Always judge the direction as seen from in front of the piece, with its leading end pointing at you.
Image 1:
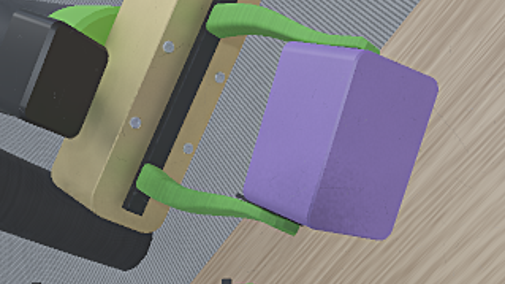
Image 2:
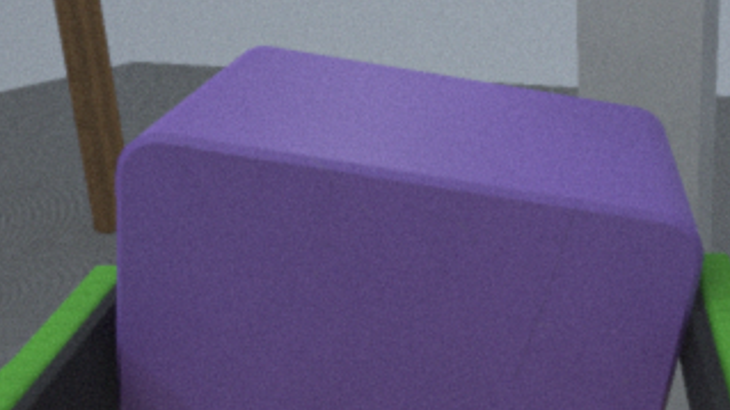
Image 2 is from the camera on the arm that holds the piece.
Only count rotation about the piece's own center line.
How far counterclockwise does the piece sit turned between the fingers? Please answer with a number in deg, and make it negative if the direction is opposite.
11
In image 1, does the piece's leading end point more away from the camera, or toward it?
Toward
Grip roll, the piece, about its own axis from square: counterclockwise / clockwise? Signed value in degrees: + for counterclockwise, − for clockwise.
11
